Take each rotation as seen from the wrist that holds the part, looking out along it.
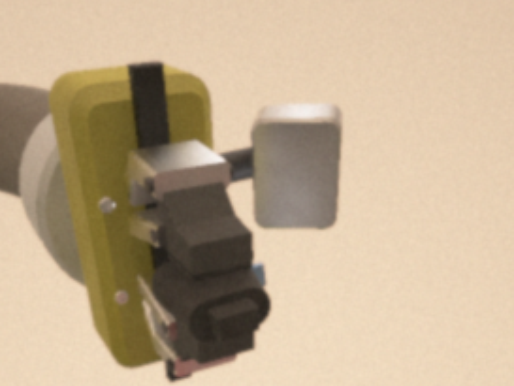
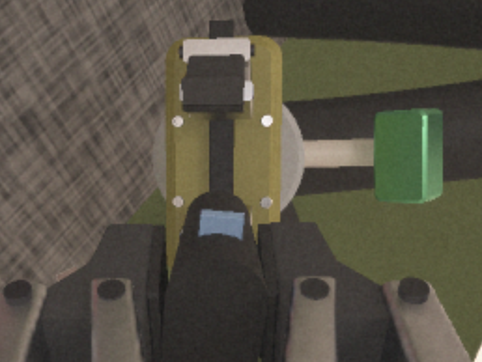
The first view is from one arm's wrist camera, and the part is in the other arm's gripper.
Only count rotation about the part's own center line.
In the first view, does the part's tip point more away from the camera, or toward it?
toward
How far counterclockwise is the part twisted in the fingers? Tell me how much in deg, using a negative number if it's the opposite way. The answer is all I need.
-5.5
